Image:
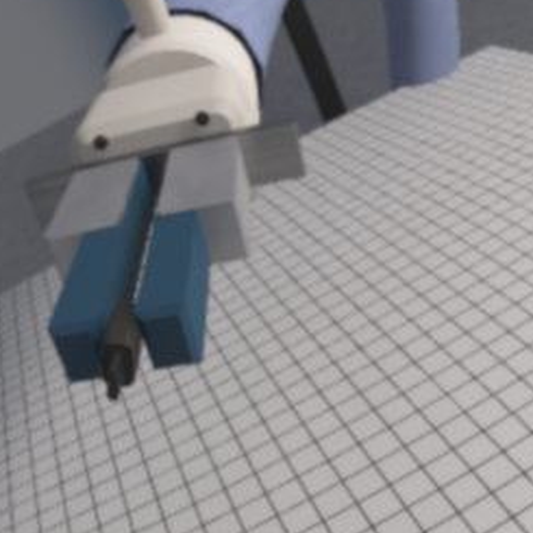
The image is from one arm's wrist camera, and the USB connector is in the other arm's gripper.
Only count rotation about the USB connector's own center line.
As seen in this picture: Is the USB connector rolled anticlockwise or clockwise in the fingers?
Clockwise

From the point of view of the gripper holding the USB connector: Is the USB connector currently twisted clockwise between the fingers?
No
